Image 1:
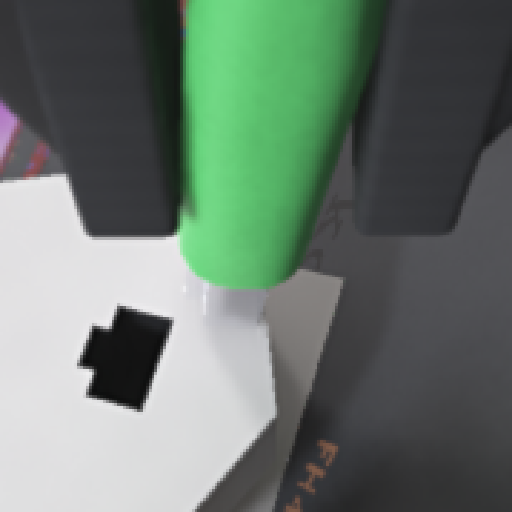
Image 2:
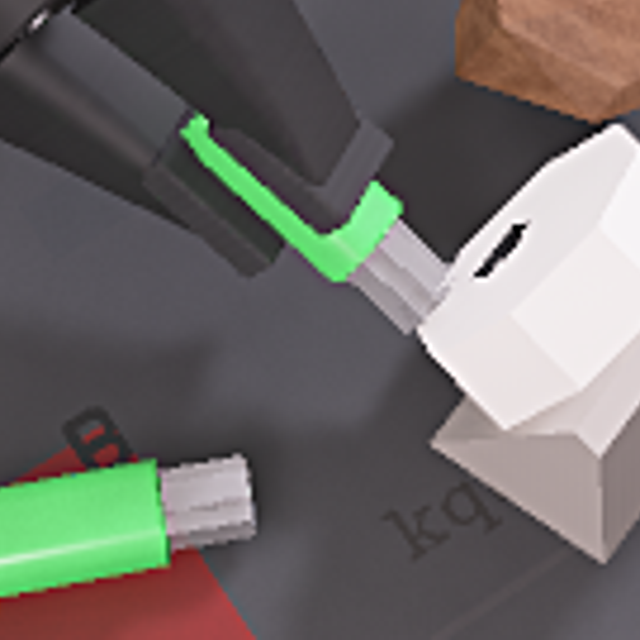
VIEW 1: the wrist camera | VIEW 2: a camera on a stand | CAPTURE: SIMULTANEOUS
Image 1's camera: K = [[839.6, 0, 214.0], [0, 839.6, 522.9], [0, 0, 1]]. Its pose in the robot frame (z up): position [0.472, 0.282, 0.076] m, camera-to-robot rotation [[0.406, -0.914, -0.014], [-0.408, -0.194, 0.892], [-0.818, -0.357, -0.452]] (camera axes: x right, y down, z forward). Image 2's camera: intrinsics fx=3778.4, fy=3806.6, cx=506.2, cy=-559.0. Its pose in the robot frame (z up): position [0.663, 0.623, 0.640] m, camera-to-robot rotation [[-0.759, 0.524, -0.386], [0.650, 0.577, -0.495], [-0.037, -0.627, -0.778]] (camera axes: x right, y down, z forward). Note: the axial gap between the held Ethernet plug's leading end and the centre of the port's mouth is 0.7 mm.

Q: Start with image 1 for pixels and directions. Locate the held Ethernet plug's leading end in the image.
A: (230, 282)

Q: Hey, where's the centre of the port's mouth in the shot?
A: (129, 357)

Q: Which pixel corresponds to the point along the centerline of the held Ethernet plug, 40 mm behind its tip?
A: (275, 29)

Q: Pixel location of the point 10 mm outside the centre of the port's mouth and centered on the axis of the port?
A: (114, 319)

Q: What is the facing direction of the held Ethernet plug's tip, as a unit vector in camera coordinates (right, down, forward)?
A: [-0.06, 0.18, 0.98]

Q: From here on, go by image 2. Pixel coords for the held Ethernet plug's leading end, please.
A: (433, 305)

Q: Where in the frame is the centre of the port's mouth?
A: (500, 250)

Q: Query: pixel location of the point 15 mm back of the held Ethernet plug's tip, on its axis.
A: (369, 246)

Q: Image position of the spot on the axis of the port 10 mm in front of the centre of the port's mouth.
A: (461, 209)

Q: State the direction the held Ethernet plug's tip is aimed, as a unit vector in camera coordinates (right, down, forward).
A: [0.74, 0.68, 0.01]

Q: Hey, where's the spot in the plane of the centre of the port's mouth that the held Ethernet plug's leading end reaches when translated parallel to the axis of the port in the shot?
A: (436, 308)

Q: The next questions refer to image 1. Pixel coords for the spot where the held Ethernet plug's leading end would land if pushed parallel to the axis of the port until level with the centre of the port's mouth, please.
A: (231, 285)

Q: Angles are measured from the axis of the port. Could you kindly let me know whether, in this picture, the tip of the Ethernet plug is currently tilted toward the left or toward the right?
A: The tip is tilted toward the left.

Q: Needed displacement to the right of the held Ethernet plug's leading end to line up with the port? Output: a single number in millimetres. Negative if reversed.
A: -13.9

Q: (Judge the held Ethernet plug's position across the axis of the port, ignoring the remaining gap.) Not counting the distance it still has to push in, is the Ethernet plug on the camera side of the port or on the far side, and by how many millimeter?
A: On the far side, 6.2 mm.

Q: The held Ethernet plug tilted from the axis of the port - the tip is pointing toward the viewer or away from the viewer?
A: away

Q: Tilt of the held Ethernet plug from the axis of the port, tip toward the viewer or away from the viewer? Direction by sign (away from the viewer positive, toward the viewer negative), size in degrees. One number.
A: +3.7

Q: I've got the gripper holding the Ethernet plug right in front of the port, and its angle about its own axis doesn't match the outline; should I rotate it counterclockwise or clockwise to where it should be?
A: Rotate it 16.4° clockwise.

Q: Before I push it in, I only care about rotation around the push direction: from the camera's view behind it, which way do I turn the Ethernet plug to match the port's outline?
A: Clockwise
